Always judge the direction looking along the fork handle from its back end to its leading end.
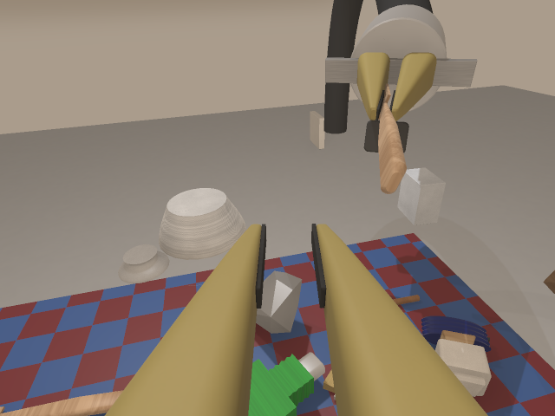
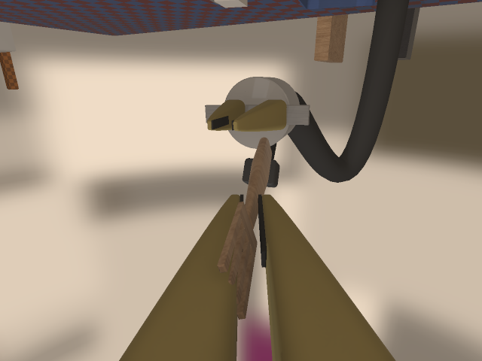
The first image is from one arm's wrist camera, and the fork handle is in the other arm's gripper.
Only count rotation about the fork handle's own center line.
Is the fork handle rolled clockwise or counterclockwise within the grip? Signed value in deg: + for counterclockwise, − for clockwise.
17.0
